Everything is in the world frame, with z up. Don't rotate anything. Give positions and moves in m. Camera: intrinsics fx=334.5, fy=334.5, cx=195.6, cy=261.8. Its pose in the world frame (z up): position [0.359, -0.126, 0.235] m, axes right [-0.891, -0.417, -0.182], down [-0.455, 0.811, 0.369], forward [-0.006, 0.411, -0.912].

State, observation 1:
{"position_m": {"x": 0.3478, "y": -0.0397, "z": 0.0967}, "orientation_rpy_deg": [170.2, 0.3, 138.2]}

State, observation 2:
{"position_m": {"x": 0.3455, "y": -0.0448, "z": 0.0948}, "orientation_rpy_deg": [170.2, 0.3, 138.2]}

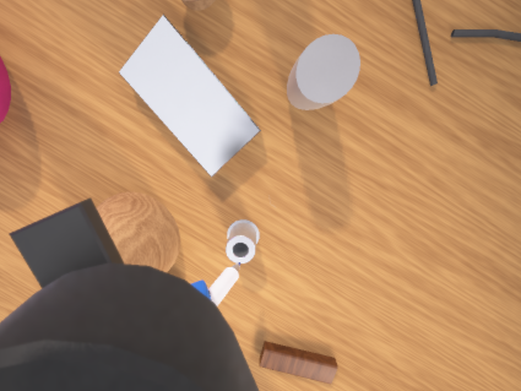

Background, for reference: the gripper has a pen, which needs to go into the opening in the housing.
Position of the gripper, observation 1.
{"x": 0.3478, "y": -0.0397, "z": 0.0967}
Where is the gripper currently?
{"x": 0.3455, "y": -0.0448, "z": 0.0948}
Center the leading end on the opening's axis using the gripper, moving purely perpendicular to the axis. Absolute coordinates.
{"x": 0.3467, "y": -0.0447, "z": 0.0948}
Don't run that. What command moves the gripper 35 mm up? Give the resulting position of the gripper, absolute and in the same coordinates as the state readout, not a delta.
{"x": 0.3455, "y": -0.0448, "z": 0.1298}
